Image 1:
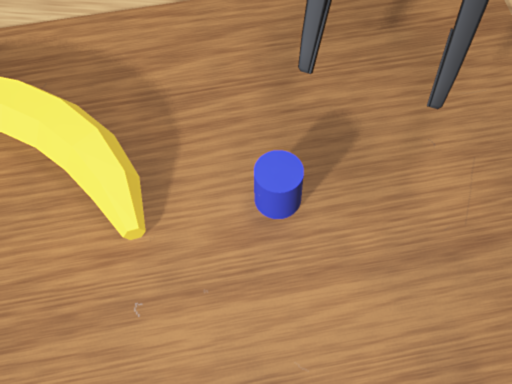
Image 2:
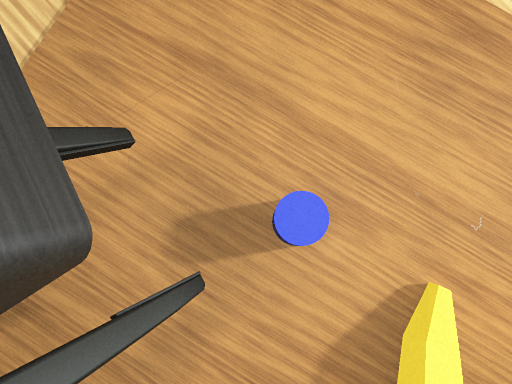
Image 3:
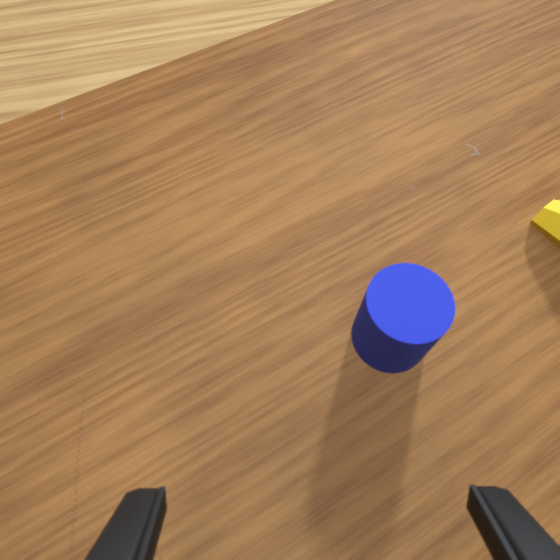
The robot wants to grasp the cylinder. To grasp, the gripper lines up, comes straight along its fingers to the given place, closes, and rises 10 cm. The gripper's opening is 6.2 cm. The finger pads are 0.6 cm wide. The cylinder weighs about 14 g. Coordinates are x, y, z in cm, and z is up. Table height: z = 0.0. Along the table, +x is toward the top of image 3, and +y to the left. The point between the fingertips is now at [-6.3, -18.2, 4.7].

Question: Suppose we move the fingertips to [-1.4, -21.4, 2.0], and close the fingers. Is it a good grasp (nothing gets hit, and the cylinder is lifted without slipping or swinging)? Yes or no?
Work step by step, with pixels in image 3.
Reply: Open fingertips: [307, 326] and [509, 327]
Their height above the table: 2.0 cm
Way in: clear.
The fingers overlap it by 1.3 cm from their tips.
Width at the pads: 2.4 cm
Once gripped, the pads press on it about 10° from head-on.
Weight: about 14 g
Center of mass: [398, 320]
The pads can hold that.
Answer: Yes

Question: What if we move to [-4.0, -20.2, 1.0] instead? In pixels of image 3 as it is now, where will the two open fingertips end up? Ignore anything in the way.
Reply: [265, 421] and [473, 420]

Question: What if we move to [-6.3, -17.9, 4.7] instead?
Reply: [147, 497] and [449, 495]
